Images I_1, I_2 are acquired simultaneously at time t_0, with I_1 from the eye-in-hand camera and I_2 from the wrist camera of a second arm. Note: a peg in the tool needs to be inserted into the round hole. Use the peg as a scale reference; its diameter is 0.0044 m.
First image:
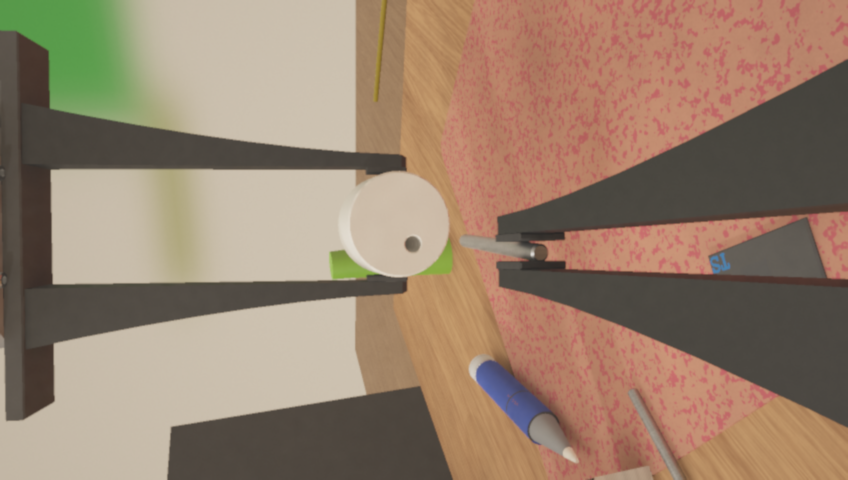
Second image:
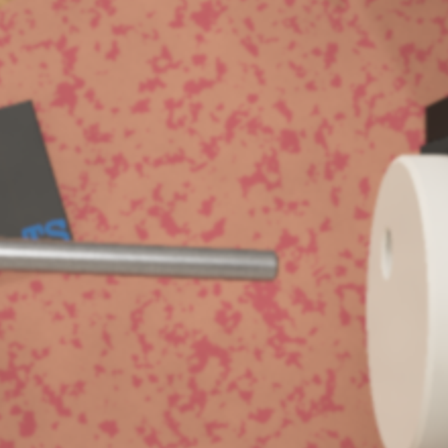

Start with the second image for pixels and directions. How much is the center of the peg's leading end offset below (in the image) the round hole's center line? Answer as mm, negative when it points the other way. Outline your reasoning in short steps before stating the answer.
Tip at (276, 266), round hole at (386, 253)
Gap along the axis ≈ 11.9 mm
Pushed straight in, it lands at (364, 266)
Its miss has a component of 13.9 px down in the image
Scale that way ≈ 7.79 px/mm
Offset = 13.9 / 7.79 = 1.8 mm
Final answer: 1.8
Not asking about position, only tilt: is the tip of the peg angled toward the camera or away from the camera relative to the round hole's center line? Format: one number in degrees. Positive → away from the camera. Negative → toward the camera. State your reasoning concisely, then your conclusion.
If it were straight, the peg would be seen about 83° from end-on
It's seen about 78° from end-on
Its tail end leans 83 - 78 = 5° toward the camera, so its tip points away from the camera
Final answer: 5
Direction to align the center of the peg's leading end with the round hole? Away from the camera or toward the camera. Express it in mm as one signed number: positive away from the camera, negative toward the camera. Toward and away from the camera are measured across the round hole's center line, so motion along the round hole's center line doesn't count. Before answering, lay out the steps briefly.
The second image: tip at (276, 266), round hole at (386, 253)
The first image: tip at (465, 240), round hole at (413, 244)
Let g be the gap along the axis, d the offset away from the second image's camera, and s the offset downward in the second image
s ≈ 1.8 mm
In the second image it looks 14.6 mm out along the axis: 0.98 g + 0.2 d = 14.6
In the first image it looks 17.4 mm out along the axis: 0.28 g + 0.96 d - 0.04 s = 17.4
Solving: g = 11.9 mm, d = 14.7 mm
Final answer: -14.7
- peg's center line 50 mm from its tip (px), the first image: (515, 248)
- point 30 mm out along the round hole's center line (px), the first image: (440, 245)
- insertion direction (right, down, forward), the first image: [-0.29, -0.01, 0.96]
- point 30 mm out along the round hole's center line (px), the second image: (140, 250)
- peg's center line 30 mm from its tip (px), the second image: (48, 256)
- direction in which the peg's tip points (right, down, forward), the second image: [0.98, 0.04, 0.20]
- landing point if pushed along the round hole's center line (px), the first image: (453, 240)
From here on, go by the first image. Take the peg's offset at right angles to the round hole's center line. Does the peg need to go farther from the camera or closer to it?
Closer to the camera, by 14.7 mm.
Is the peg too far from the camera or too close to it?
Too far from the camera, by 14.7 mm.
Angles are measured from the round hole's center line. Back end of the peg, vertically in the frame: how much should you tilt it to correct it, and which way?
2°, up
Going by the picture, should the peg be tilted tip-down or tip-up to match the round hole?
tip-down
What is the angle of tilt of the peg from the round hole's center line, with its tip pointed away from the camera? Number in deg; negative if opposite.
6
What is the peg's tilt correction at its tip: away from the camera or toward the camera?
The tip needs 6° toward the camera.
